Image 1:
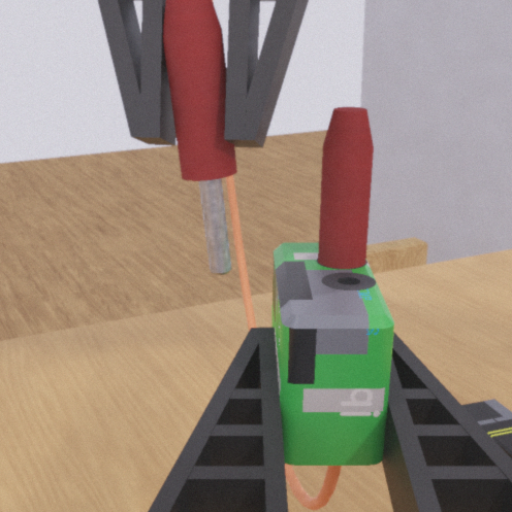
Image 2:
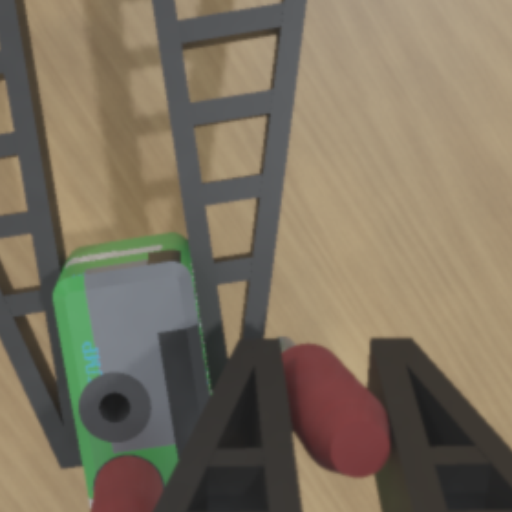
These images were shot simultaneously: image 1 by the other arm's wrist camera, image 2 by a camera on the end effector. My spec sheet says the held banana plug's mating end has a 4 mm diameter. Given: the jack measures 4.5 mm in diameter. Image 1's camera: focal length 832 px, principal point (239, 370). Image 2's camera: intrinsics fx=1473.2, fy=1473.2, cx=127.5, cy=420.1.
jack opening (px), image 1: (348, 281)
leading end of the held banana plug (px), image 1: (221, 272)
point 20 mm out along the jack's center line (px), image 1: (355, 176)
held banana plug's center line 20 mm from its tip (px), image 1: (208, 162)
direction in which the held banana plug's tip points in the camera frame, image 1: [0.10, 0.90, 0.42]
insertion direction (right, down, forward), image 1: [0.00, 0.90, 0.43]
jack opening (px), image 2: (114, 407)
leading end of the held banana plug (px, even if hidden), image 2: (281, 349)
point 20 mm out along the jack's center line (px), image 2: (108, 448)
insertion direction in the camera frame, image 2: [0.03, -0.27, 0.96]
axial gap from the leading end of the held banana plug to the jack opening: 4 mm
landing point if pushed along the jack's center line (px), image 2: (279, 343)
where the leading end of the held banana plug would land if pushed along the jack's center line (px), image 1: (221, 291)
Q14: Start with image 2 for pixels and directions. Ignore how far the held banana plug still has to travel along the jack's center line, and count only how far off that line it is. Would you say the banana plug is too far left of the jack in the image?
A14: No
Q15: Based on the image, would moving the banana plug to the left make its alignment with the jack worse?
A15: No
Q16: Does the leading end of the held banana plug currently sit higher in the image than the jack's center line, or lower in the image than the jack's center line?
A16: higher
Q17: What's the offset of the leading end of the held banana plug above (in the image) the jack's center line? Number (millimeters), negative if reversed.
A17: 9
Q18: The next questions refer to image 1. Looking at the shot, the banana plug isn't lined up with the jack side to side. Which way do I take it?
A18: Right
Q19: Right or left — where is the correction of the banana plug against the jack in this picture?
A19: Right
